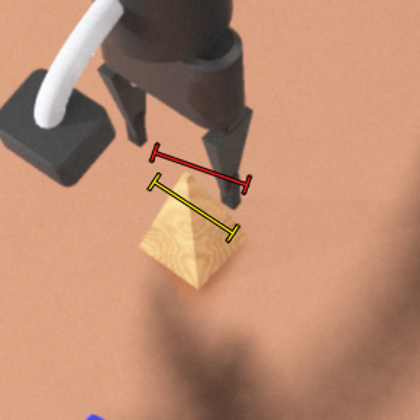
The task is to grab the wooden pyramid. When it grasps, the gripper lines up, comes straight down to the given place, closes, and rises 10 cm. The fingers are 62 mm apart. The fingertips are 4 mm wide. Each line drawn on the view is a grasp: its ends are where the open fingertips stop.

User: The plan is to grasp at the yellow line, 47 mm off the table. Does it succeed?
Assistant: Yes.
